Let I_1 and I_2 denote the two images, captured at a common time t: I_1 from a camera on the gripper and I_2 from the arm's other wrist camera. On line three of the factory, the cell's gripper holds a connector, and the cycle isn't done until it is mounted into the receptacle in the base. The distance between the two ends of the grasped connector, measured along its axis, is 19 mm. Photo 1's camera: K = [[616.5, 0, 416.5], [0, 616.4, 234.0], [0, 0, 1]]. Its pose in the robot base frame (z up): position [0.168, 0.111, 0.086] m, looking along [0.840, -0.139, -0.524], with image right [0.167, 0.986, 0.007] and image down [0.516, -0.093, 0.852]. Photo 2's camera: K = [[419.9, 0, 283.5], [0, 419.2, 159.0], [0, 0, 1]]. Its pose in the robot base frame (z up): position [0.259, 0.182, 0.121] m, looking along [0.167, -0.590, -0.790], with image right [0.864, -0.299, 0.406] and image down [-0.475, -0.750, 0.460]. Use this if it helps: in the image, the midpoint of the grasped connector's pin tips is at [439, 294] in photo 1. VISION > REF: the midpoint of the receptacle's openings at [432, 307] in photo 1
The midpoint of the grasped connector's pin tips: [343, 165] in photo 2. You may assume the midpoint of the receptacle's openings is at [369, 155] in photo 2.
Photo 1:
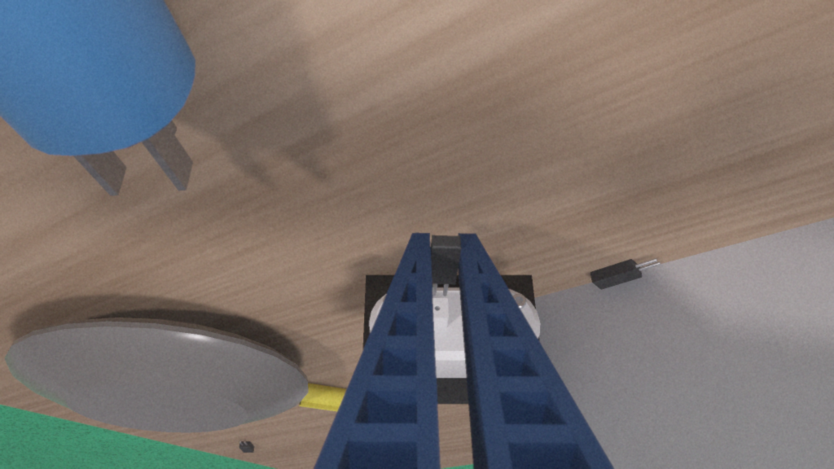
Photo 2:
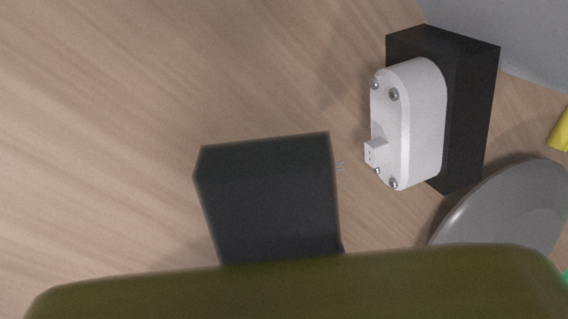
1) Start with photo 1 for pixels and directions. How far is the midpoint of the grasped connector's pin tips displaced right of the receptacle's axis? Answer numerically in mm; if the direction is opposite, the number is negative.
1

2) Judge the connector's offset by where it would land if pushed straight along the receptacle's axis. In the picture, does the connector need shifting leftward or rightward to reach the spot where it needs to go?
It needs shifting leftward.

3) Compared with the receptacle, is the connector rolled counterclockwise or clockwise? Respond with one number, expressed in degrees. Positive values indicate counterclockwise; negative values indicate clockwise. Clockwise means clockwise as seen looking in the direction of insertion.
-1

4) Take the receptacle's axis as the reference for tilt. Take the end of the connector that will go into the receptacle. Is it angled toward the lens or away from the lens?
Toward the lens

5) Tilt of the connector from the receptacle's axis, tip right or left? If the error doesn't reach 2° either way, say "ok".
ok

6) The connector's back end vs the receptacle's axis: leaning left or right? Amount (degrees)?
1° right

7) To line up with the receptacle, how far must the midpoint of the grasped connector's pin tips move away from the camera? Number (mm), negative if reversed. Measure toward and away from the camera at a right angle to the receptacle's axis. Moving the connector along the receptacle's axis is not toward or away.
1

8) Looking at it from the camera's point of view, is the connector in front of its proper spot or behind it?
front
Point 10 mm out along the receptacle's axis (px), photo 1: [433, 289]
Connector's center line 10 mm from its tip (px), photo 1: [443, 267]
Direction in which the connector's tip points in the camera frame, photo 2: [0.96, -0.22, 0.15]
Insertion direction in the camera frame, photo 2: [0.90, -0.33, 0.27]
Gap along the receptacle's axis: 11 mm
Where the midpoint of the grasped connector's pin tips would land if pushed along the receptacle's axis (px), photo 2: [371, 154]
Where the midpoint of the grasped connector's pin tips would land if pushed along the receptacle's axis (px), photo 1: [437, 313]

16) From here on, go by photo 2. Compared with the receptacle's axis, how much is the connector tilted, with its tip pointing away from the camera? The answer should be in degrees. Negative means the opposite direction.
-6
